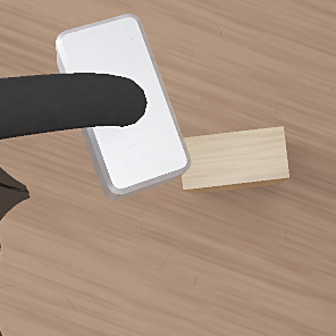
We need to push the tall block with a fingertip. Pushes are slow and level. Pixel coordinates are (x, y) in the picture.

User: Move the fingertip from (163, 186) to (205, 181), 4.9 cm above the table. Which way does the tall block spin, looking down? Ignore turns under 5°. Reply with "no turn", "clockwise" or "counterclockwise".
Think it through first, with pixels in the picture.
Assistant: In the picture, it goes mostly right.
The center of mass is at (234, 163).
The push's line passes below the center of mass.
Pushing right, below the center of mass, turns it counterclockwise.
Answer: counterclockwise
